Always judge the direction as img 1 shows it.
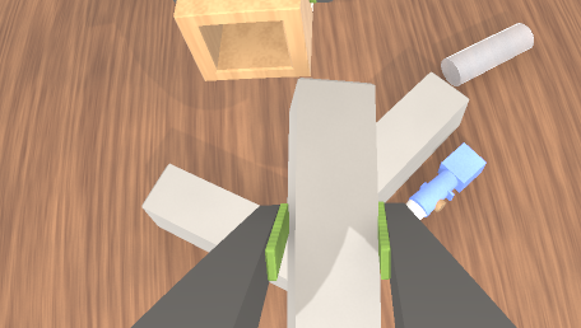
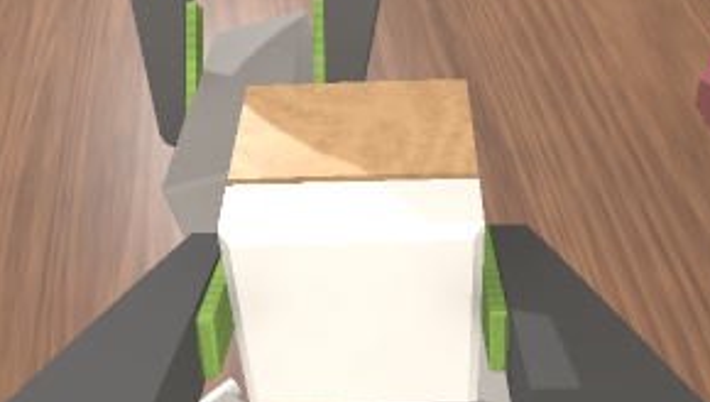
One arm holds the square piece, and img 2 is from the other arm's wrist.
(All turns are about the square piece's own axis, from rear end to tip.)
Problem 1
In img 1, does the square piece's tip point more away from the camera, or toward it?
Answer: away
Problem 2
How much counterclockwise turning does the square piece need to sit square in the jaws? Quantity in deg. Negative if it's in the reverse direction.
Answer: 13
